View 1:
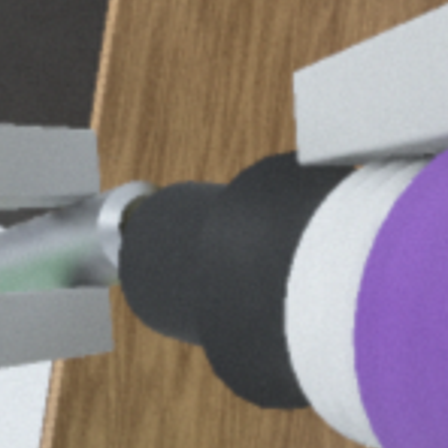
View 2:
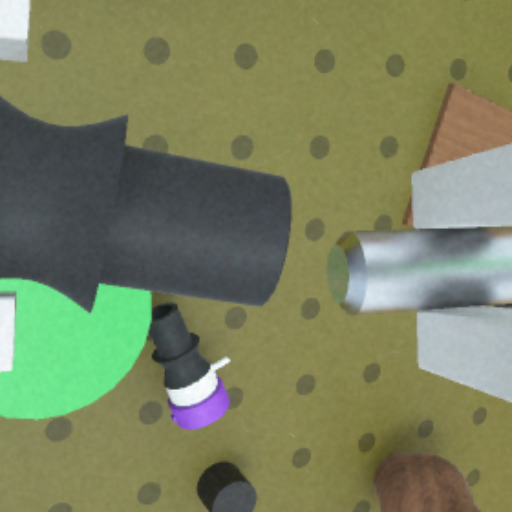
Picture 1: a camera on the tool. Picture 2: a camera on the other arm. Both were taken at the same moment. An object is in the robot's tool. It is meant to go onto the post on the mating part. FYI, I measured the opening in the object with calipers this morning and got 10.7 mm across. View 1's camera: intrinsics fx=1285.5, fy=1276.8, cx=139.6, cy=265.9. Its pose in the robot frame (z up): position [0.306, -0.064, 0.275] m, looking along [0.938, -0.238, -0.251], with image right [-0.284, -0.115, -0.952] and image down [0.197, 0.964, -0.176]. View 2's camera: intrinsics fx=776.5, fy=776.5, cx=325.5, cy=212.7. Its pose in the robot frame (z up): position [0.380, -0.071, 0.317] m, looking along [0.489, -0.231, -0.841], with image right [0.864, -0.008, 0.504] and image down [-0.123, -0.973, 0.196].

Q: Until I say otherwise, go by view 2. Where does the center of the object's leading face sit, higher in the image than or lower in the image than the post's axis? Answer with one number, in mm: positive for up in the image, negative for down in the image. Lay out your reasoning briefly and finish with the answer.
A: Leading end at (271, 241), post at (337, 273)
Gap along the axis ≈ 8.1 mm
Pushed straight on, it lands at (337, 239)
Its miss has a component of 34.7 px up in the image
Scale that way ≈ 8.53 px/mm
Offset = 34.7 / 8.53 = 4.1 mm
Answer: 4.1
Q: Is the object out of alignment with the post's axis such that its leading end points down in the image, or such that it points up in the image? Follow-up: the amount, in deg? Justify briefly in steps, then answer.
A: Leading end at (271, 241)
20 mm back along its center line: (90, 210)
If it were straight, that would be at (87, 247)
The difference has a component of 37.9 px up in the image
At about 9.54 px/mm, that's 37.9 / 9.54 = 4.0 mm
Its rear end leans asin(4.0 / 20) = 12° that way, so its leading end points down in the image
Answer: 12° down
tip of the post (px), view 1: (150, 227)
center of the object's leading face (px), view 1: (187, 260)
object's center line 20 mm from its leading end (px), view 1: (312, 283)
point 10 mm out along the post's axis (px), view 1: (196, 214)
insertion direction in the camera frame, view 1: [-0.42, 0.10, 0.90]
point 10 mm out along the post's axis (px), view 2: (255, 278)
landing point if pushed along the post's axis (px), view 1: (150, 268)
